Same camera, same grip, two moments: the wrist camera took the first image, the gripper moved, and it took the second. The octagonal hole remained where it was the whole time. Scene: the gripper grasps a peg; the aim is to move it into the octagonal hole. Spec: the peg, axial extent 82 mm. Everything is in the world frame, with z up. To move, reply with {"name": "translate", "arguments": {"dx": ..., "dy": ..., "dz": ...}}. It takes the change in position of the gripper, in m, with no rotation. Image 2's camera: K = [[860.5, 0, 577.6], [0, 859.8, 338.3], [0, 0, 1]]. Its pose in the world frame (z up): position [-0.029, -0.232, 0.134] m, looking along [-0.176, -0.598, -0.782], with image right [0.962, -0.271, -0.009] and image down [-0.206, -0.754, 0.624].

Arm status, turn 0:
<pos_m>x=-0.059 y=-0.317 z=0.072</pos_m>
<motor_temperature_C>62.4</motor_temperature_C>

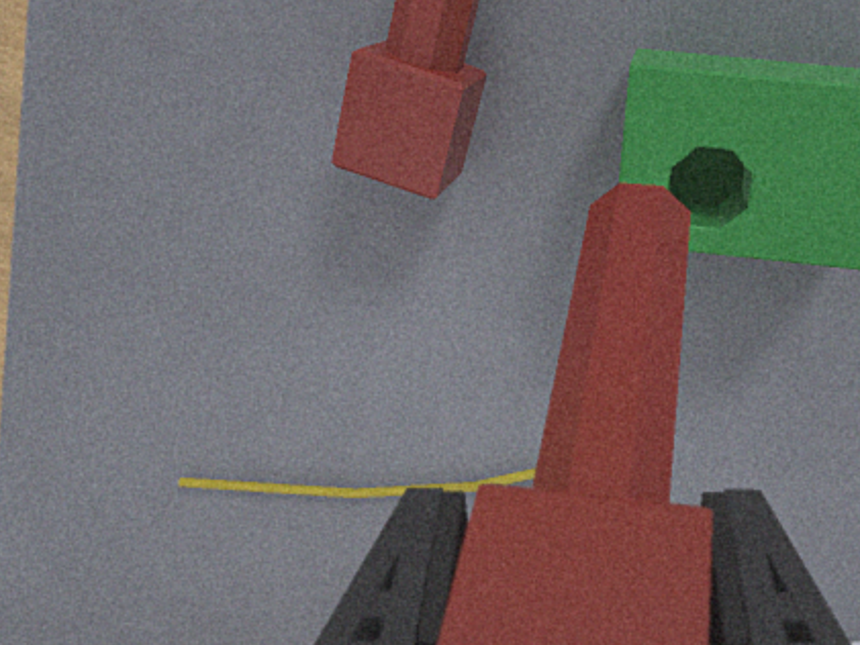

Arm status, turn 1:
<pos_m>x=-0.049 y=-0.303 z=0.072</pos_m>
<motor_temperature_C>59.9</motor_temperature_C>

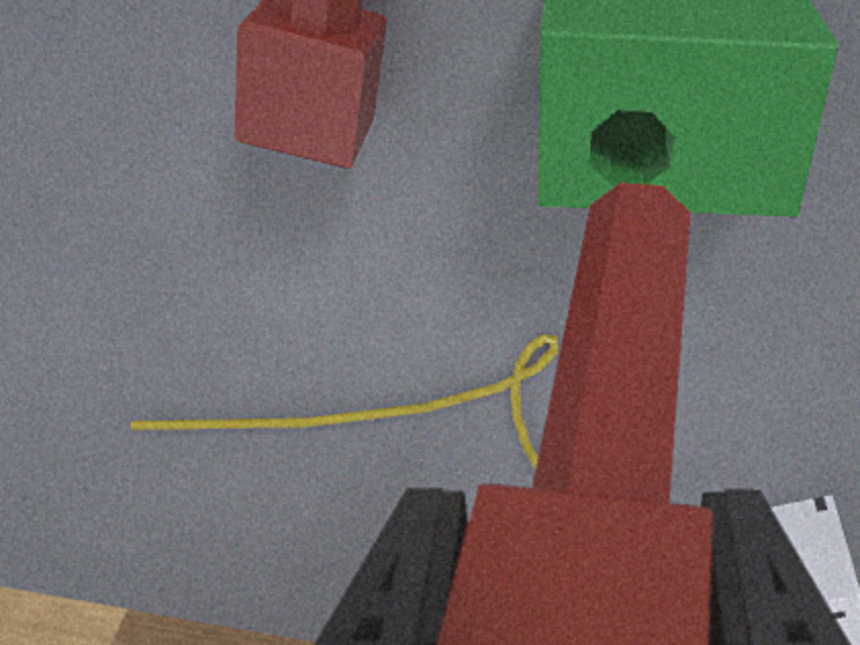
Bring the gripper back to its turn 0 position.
{"name": "translate", "arguments": {"dx": -0.010, "dy": -0.014, "dz": 0.000}}
